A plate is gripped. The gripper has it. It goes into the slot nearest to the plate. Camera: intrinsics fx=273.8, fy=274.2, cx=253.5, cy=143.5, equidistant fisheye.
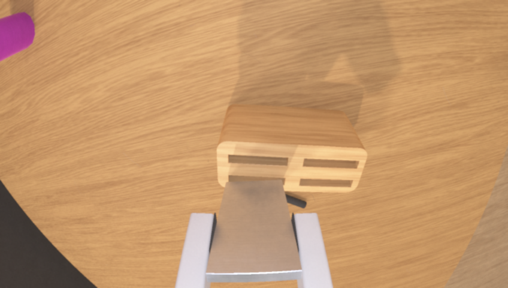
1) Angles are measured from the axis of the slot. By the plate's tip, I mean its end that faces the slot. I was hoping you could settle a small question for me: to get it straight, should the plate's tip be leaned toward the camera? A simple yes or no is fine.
Yes
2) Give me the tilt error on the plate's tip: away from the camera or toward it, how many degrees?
Away from the camera, 16.5°
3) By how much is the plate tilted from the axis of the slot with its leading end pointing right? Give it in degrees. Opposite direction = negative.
-1.0
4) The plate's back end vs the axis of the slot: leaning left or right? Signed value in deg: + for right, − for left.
1.0
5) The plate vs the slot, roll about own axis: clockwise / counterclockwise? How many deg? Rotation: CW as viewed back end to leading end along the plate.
5.5 degrees counterclockwise
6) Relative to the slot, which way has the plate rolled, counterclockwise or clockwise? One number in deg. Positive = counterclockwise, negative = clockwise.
5.5
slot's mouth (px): (256, 180)
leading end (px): (254, 184)
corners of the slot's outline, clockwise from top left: (228, 175), (285, 178), (284, 185), (228, 182)
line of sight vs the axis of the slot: 40.5 degrees
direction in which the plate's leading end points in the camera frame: [0.00, -0.28, 0.96]
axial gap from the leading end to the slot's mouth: 5.8 mm
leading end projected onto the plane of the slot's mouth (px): (254, 179)
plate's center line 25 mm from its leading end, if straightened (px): (253, 208)
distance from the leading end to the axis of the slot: 2.4 mm
